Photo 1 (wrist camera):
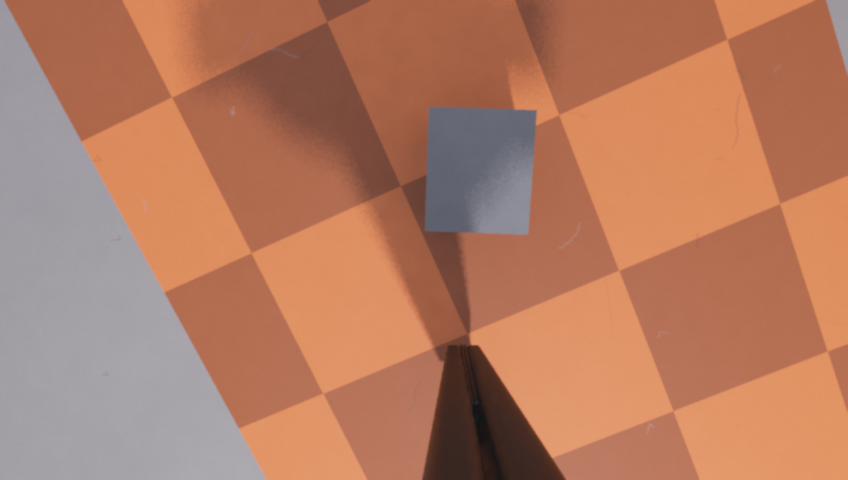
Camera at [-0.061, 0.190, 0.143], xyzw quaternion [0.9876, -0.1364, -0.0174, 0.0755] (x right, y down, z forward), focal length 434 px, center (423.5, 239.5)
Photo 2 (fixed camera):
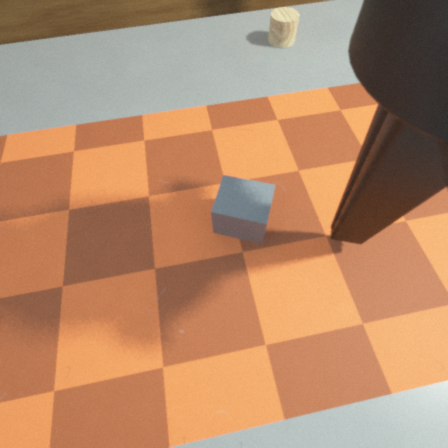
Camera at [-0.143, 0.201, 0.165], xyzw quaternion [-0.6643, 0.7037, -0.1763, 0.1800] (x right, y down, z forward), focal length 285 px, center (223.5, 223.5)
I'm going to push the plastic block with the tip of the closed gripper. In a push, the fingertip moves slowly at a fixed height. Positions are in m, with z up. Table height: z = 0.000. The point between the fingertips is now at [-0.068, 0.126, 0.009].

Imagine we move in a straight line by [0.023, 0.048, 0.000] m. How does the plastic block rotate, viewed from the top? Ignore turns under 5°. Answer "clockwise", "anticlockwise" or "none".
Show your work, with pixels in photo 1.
The push goes from [463, 370] to [496, 211].
In photo 1, it goes mostly up.
The center of mass is at [474, 172].
The push's line passes right of the center of mass.
Pushing up, right of the center of mass, turns it counterclockwise.
Answer: anticlockwise
